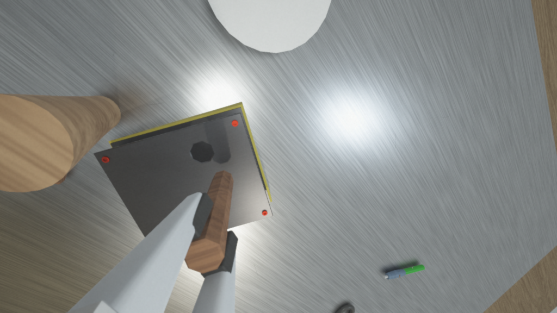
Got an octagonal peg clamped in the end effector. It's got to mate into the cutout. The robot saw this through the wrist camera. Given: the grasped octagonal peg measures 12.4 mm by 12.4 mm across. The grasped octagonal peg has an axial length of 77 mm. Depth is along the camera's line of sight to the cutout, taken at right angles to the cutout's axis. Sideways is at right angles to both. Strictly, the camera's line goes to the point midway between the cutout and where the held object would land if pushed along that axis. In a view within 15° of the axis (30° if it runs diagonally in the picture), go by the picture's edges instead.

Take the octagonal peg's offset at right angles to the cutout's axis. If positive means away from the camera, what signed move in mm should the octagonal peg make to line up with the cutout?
-8 mm
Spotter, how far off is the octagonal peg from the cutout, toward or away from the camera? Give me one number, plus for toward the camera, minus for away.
-8 mm
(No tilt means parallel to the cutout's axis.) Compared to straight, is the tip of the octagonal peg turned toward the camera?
No
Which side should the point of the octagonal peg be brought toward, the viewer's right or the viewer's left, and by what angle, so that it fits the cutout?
The viewer's left, 3°
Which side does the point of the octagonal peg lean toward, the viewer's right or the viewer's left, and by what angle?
The viewer's right, 3°
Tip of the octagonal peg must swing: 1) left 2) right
1
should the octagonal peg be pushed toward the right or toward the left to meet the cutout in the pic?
toward the left
